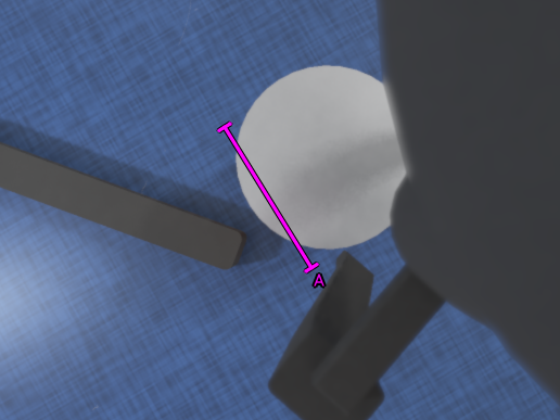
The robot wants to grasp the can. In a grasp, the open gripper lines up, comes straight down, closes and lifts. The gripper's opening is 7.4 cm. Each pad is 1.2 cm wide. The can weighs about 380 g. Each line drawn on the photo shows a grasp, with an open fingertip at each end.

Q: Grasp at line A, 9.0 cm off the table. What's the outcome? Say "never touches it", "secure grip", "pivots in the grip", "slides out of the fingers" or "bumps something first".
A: slides out of the fingers
